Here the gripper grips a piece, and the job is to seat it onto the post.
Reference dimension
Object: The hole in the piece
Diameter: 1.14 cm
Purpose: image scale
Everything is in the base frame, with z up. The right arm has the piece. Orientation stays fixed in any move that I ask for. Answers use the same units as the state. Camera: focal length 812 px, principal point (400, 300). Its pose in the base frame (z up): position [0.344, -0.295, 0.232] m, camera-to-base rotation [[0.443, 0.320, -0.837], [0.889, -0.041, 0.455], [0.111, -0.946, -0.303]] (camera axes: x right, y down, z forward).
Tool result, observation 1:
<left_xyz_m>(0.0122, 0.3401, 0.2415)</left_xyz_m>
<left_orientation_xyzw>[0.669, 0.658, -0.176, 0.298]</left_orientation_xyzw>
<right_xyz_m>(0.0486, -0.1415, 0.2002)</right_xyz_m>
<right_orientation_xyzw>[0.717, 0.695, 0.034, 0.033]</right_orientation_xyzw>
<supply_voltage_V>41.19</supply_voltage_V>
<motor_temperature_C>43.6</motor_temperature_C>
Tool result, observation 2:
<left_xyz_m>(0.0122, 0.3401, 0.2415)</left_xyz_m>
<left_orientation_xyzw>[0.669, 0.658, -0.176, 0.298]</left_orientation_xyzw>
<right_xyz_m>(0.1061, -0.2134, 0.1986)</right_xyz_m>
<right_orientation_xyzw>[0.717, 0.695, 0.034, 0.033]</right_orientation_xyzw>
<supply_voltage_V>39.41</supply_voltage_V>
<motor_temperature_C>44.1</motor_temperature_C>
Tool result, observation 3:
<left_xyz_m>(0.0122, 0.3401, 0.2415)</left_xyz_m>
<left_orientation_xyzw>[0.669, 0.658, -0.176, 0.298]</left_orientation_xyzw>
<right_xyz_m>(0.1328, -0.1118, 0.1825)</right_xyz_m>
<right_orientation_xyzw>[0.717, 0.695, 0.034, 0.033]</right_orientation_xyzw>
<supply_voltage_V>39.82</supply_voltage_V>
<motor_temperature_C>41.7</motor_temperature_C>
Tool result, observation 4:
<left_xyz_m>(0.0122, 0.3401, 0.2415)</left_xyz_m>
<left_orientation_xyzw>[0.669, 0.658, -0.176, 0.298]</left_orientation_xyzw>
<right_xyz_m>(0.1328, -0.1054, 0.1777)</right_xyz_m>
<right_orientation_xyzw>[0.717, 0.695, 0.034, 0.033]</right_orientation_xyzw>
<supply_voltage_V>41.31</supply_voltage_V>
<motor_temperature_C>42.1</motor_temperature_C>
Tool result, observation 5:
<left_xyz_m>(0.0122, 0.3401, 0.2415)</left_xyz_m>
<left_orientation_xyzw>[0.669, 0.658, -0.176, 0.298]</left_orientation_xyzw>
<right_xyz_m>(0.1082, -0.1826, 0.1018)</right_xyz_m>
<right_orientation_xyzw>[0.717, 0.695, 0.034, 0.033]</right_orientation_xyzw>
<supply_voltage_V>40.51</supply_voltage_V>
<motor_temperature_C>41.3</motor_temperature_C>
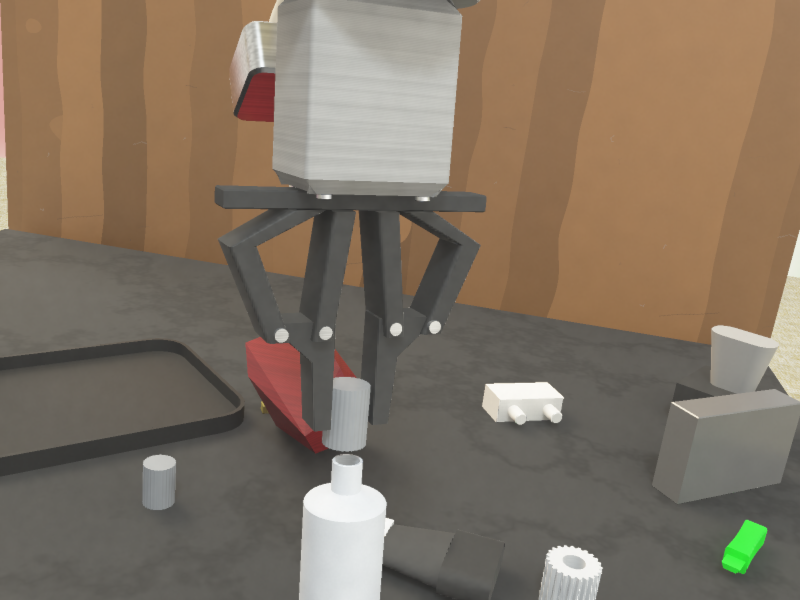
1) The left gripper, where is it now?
(0.0122, 0.3401, 0.2415)
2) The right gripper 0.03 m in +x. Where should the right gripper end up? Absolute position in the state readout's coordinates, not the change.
(0.1382, -0.1826, 0.1018)
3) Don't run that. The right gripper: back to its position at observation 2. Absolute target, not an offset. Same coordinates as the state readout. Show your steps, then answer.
Now at (0.1082, -0.1826, 0.1018)
Move by (-0.0021, -0.0308, 0.0968)
x: 0.1082 - 0.0021 = 0.1061
y: -0.1826 - 0.0308 = -0.2134
z: 0.1018 + 0.0968 = 0.1986
=> (0.1061, -0.2134, 0.1986)
